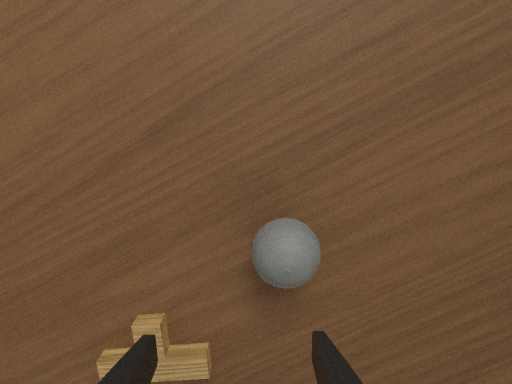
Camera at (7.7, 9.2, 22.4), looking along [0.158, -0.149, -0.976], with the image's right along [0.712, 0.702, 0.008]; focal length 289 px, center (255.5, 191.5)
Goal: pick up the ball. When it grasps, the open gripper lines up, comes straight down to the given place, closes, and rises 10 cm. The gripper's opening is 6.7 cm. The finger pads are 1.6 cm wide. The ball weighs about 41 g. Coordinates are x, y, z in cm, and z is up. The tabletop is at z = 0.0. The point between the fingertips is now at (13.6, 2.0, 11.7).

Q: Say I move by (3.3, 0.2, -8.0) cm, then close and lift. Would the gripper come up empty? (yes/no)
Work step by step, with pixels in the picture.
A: Open fingertips: (230, 290) and (323, 288)
Their height above the table: 3.7 cm
Way in: clear.
The fingers overlap it by 0.9 cm from their tips.
They meet a corner or a slope.
That's too steep for friction to hold.
Answer: yes

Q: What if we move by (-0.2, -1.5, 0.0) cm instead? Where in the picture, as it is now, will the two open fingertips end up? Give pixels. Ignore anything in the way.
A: (130, 365) and (283, 362)

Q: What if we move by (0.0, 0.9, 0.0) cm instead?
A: (171, 333) and (328, 330)

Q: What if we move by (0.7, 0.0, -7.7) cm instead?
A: (200, 271) and (297, 270)

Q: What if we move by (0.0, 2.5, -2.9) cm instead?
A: (207, 276) and (337, 273)

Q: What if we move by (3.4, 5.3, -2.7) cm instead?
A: (291, 284) and (421, 282)

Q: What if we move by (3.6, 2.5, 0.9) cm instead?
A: (257, 379) and (422, 376)

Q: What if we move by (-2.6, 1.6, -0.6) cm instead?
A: (138, 277) and (294, 274)
